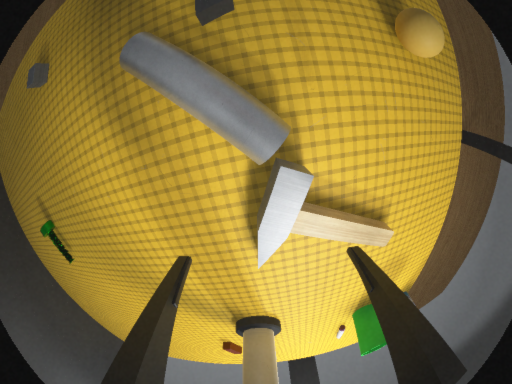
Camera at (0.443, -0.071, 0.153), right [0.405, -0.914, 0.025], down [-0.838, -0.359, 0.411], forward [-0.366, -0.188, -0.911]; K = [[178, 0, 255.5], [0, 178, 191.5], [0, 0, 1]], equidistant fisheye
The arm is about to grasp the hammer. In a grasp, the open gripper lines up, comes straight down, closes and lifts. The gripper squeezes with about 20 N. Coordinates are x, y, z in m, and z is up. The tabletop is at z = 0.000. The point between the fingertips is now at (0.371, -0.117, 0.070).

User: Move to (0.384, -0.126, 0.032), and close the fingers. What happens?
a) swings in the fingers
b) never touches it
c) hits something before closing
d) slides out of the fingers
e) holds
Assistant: b
